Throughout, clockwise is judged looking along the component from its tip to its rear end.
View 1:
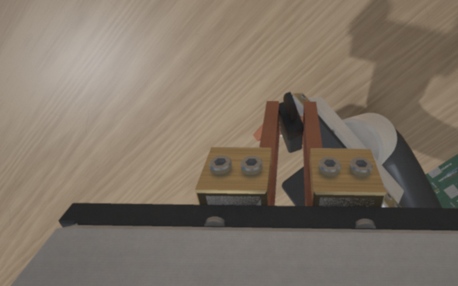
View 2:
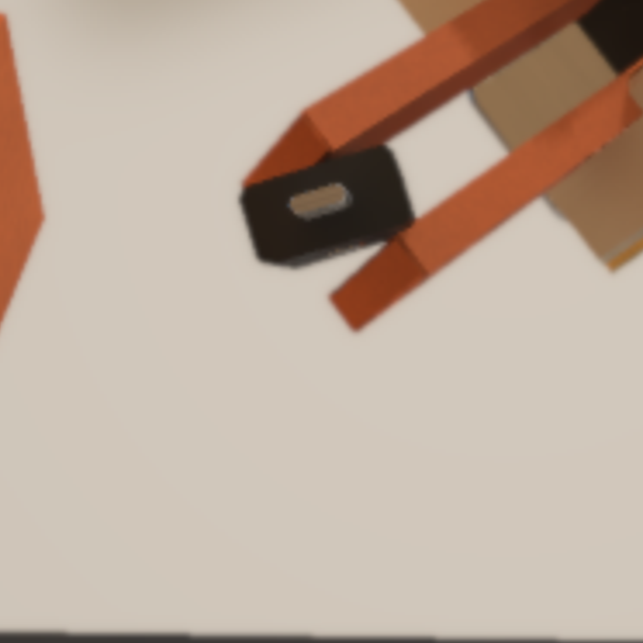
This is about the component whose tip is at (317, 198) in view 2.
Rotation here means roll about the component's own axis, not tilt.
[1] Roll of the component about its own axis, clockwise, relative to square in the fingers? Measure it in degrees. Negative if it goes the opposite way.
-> 20

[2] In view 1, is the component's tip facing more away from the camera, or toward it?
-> away

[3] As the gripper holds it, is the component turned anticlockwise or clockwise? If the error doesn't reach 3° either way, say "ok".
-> clockwise
